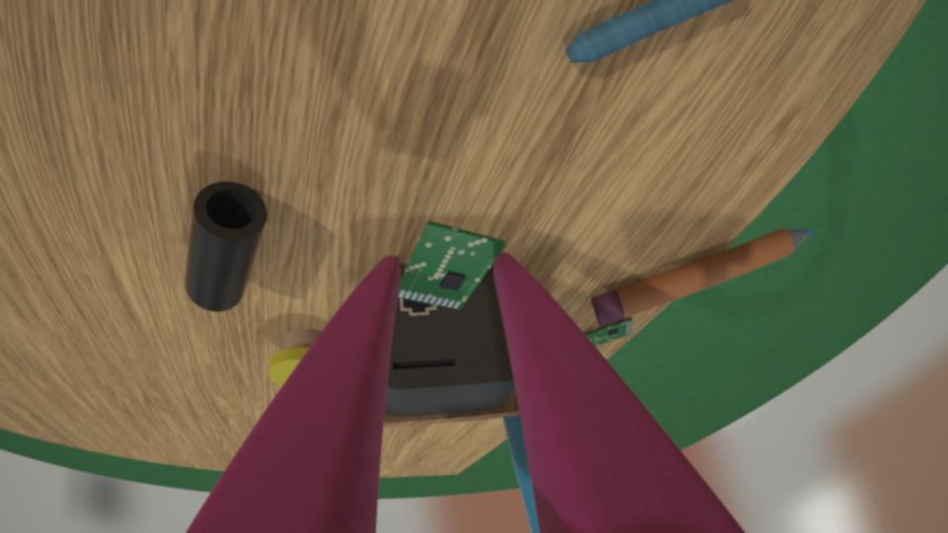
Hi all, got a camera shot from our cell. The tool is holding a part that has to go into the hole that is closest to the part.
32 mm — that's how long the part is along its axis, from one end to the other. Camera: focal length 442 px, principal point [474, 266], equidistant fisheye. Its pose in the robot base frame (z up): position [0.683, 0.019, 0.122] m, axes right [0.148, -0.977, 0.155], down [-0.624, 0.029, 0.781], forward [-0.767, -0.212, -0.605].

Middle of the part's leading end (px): [427, 301]
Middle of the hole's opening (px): [424, 364]
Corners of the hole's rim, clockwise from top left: [392, 362], [455, 358], [456, 365], [393, 369]
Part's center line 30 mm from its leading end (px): [464, 237]
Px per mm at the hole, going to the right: 2.7
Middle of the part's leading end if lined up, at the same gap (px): [430, 315]
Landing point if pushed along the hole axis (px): [421, 352]
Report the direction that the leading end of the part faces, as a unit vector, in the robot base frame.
[-0.96, 0.27, 0.01]
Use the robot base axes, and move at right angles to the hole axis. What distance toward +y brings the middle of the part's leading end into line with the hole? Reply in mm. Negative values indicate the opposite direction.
-0.5
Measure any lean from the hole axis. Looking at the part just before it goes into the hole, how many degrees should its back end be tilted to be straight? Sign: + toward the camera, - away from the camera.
+4°
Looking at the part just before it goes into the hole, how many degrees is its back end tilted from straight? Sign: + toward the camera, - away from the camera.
-4°
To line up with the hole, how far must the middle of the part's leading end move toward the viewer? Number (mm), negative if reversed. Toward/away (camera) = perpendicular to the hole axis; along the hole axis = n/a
+4.9
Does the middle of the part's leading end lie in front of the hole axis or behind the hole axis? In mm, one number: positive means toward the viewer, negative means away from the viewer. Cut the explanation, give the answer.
-4.9
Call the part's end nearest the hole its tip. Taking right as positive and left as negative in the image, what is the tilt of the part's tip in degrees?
-15°
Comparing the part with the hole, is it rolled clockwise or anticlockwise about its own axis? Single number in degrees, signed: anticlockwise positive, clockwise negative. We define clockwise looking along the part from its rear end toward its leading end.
-5
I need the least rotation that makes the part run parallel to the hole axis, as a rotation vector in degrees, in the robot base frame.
[0, 0, 16]
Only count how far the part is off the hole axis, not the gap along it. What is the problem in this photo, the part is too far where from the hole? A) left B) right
A
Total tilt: 16°
